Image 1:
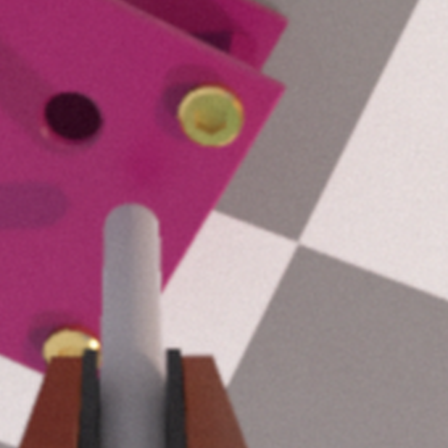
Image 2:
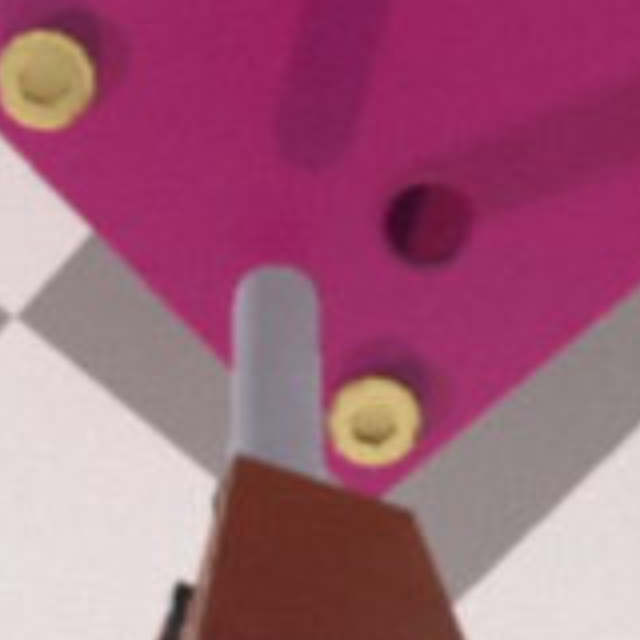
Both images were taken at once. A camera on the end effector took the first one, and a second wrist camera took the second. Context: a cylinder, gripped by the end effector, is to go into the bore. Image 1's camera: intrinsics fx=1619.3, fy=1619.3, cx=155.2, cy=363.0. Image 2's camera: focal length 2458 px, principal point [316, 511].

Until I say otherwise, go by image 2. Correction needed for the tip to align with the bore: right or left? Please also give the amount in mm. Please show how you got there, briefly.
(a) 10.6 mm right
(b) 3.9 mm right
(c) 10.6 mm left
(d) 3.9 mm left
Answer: Tip at [276, 300], bore at [428, 225]
Gap along the axis ≈ 6.4 mm
Pushed straight in, it lands at [277, 269]
Its miss has a component of 153.3 px left
Scale that way ≈ 14.4 px/mm
Offset = 153.3 / 14.4 = 10.6 mm
So: a
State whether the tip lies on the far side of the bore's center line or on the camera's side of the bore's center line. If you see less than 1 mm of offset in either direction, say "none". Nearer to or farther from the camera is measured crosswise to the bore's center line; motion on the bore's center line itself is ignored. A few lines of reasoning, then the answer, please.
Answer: Image 2: tip at [276, 300], bore at [428, 225]
Image 1: tip at [131, 227], bore at [71, 120]
Let g be the gap along the axis, d the offset away from image 2's camera, and s the offset to the right in image 2
s ≈ -10.6 mm
In image 2 it looks 3.4 mm out along the axis: 0.31 g + 0.95 d + 0.09 s = 3.4
In image 1 it looks 8.6 mm out along the axis: 0.45 g - 0.59 d - 0.68 s = 8.6
Solving: g = 6.4 mm, d = 2.5 mm
So: far side
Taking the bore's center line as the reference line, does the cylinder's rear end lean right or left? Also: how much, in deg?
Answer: 0°
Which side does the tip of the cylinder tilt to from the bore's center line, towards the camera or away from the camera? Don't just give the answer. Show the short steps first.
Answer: If it were straight, the cylinder would be seen about 20° from end-on
It's seen about 26° from end-on
Its rear end leans 26 - 20 = 6° away from the camera, so its tip points towards the camera
So: towards
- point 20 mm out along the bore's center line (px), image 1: [44, 213]
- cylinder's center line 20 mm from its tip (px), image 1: [131, 323]
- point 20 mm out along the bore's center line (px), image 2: [442, 325]
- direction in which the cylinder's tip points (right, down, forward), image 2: [-0.02, -0.51, 0.86]
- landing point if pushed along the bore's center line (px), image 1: [137, 197]
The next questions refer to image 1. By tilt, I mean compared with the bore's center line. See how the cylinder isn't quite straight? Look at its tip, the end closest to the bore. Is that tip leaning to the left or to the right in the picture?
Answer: Left
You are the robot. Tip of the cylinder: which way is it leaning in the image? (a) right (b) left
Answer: b
